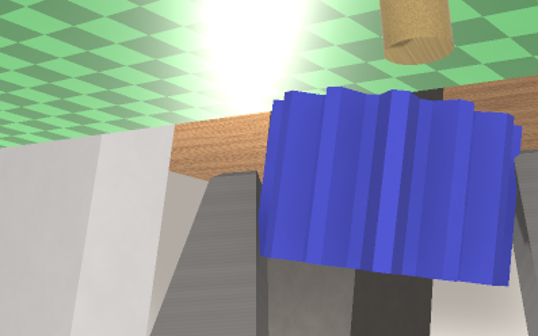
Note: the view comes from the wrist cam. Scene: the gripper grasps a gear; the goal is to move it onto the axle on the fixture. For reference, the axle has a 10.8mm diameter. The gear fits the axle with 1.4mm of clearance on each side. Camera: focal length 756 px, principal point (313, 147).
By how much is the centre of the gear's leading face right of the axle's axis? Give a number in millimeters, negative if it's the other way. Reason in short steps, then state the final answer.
Leading end at (395, 116), axle at (418, 51)
Gap along the axis ≈ 10.5 mm
Pushed straight on, it lands at (389, 53)
Its miss has a component of 29.5 px left
Scale that way ≈ 6.46 px/mm
Offset = 29.5 / 6.46 = 4.6 mm
So: -4.6
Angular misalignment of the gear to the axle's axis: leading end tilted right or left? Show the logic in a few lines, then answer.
Leading end at (395, 116)
20 mm back along its center line: (380, 248)
If it were straight, that would be at (407, 247)
The difference has a component of 27.1 px left
At about 6.84 px/mm, that's 27.1 / 6.84 = 4.0 mm
Its back end leans asin(4.0 / 20) = 12° that way, so its leading end points right
So: right
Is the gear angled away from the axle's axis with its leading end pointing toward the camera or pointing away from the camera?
toward
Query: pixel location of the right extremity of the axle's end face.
(453, 47)
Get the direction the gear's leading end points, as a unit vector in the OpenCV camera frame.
[0.12, -0.98, 0.13]
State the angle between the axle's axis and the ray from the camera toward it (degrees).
67
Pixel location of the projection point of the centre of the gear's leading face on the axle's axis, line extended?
(425, 115)
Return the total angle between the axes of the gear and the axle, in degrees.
13
